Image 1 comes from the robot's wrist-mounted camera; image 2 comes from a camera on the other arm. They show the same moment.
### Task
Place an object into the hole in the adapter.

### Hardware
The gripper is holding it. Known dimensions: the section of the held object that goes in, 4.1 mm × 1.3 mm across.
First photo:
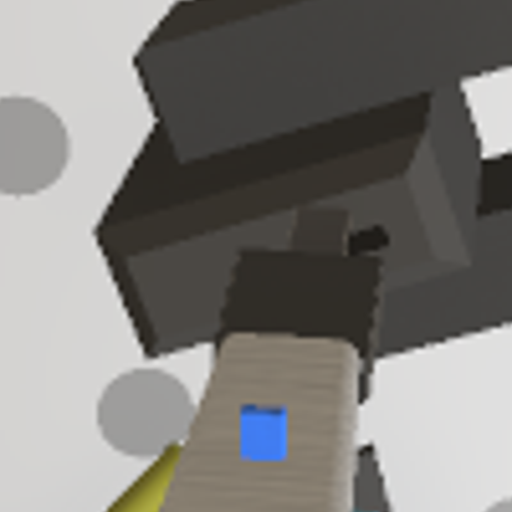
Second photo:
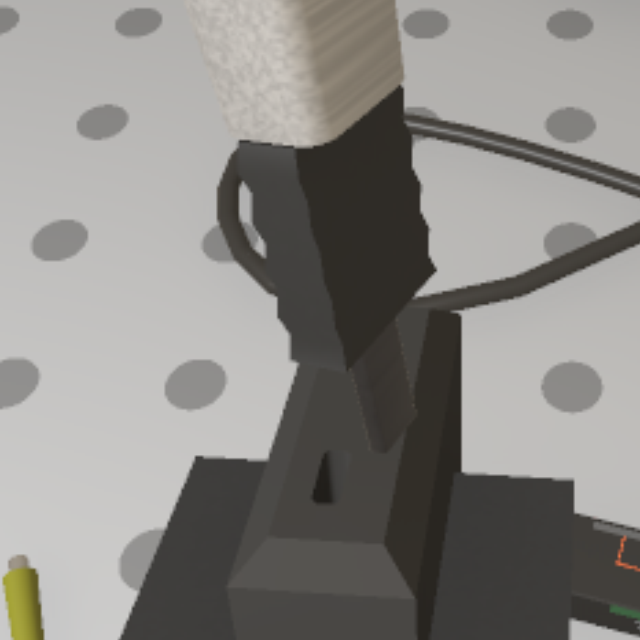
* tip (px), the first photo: [323, 214]
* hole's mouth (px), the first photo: [358, 243]
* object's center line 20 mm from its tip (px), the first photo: [294, 354]
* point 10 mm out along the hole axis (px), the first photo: [347, 289]
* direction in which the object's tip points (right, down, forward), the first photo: [0.03, -0.57, 0.82]
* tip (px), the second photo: [393, 432]
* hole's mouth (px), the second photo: [331, 476]
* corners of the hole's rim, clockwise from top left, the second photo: [324, 449], [352, 450], [339, 505], [309, 503]
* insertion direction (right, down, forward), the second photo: [-0.05, 0.80, 0.60]
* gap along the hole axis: 3.2 mm
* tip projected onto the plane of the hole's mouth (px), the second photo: [395, 467]
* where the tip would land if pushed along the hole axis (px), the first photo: [327, 200]
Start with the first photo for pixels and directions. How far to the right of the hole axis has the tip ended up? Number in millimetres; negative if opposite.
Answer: -3.1
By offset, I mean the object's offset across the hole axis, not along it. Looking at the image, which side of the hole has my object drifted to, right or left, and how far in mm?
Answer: Left, 3.1 mm
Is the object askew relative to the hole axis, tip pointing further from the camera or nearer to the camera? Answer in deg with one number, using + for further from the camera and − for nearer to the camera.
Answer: -9
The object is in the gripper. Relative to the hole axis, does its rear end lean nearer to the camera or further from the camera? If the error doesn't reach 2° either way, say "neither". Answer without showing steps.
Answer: further
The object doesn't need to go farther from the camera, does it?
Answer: Yes, it does.
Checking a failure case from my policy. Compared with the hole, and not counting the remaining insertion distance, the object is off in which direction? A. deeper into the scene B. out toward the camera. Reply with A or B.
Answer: B
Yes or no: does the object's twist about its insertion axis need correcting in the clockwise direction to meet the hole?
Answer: No
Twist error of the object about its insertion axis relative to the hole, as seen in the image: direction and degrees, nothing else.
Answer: clockwise 21°
